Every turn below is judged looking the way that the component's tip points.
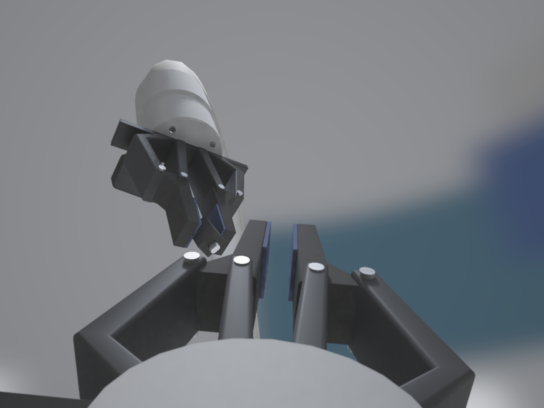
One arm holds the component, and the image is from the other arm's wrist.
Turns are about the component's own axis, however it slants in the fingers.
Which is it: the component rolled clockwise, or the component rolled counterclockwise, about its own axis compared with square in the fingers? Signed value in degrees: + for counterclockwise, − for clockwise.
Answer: 29.8
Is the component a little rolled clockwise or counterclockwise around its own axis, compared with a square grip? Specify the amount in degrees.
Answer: 29.8° counterclockwise
